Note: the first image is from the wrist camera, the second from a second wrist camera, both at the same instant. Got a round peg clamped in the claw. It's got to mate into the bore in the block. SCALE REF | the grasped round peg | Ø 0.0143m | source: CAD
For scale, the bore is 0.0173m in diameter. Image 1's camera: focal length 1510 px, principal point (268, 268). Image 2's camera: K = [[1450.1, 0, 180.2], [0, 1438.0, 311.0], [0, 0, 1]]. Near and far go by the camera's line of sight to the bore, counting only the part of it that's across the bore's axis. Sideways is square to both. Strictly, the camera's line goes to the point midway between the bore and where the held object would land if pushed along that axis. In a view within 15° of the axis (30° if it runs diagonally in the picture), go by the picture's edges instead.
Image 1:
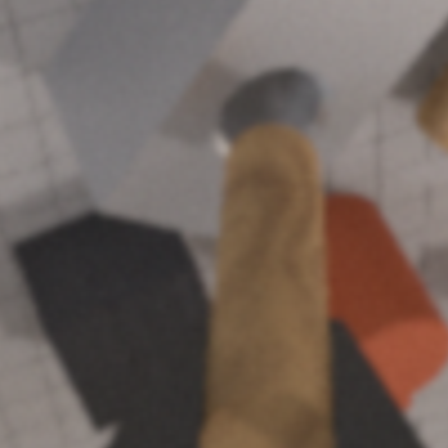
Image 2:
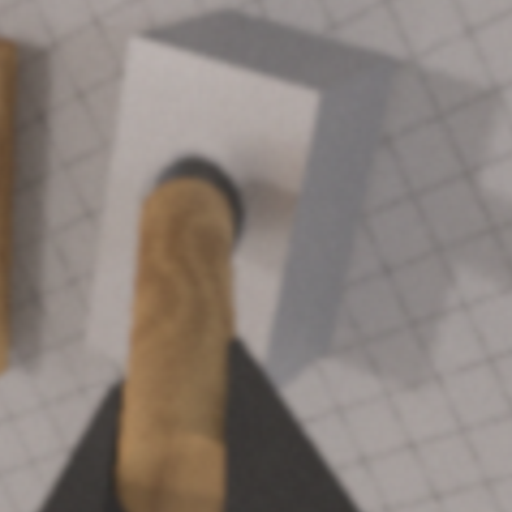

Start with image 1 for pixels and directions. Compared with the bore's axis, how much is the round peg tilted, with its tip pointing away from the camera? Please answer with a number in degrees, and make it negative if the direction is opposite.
+27
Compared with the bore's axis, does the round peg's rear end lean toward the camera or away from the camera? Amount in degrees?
toward, 27°
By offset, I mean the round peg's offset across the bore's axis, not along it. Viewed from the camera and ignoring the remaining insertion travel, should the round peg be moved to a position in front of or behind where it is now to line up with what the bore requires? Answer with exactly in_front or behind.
behind
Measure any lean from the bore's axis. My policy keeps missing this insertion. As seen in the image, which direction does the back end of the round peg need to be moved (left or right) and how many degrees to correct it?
Right, 12 degrees
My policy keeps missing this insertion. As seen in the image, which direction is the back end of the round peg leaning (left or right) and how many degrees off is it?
Left, 12 degrees
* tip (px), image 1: (272, 168)
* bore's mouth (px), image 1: (273, 117)
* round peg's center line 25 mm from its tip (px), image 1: (270, 249)
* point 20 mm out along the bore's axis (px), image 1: (324, 206)
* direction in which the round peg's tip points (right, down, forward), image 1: [0.01, -0.49, 0.87]
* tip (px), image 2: (184, 220)
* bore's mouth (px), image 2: (193, 210)
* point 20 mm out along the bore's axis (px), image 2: (130, 243)
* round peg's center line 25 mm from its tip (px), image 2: (183, 298)
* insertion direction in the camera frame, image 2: [0.48, -0.31, 0.82]
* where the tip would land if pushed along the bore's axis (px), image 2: (215, 204)
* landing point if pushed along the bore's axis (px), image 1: (247, 122)
